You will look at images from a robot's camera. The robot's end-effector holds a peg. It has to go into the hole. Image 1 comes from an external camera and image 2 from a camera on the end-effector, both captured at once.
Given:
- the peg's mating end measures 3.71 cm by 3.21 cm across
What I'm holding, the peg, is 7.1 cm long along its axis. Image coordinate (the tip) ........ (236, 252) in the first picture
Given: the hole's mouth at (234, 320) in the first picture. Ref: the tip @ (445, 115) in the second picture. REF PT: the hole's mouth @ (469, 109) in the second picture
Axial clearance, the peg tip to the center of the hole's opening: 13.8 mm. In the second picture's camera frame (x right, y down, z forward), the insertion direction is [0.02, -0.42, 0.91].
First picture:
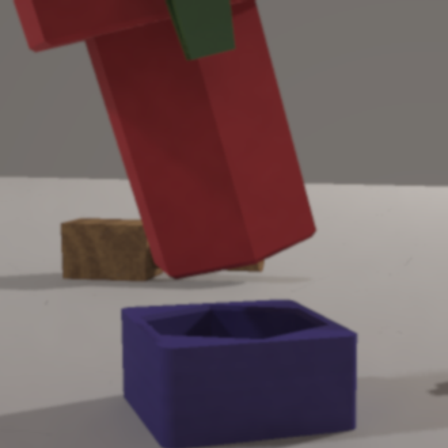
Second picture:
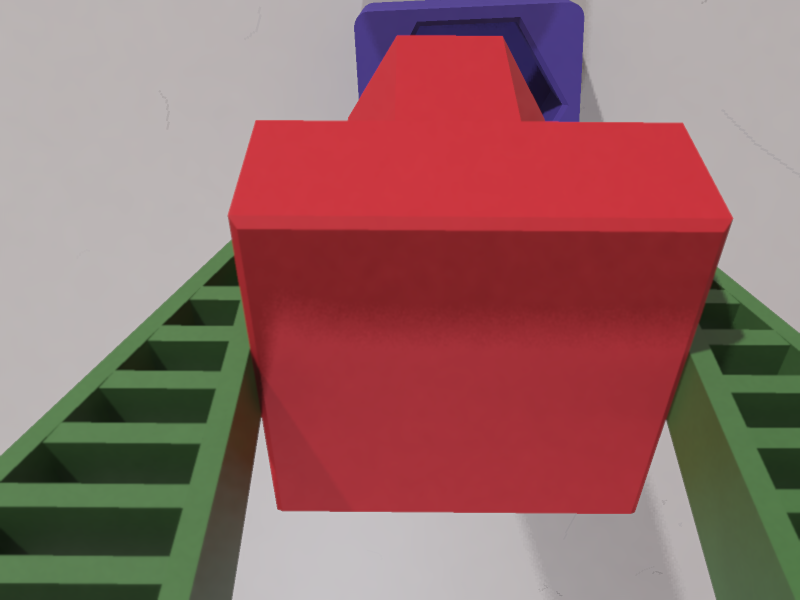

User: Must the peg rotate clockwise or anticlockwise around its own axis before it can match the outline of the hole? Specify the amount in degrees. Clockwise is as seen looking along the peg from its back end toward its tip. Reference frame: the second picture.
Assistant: 3 deg anticlockwise
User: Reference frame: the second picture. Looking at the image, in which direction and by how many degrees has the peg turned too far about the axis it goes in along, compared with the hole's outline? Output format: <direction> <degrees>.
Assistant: clockwise 3
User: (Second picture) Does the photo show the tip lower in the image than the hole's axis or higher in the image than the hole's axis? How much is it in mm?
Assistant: 1.8 mm higher
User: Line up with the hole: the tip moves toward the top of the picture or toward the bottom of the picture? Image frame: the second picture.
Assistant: Down
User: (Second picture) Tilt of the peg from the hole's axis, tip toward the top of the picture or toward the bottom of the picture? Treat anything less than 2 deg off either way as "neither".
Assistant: Up
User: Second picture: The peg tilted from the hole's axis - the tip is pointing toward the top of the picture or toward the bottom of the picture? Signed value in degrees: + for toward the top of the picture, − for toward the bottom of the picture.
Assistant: 16
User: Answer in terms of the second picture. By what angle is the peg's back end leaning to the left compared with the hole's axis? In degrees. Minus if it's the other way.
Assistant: -1
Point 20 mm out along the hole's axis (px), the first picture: (233, 226)
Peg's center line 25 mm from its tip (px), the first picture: (202, 137)
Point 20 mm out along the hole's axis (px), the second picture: (475, 132)
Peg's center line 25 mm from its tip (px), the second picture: (451, 187)
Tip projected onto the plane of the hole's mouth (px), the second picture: (443, 100)
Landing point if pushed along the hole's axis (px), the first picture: (236, 315)
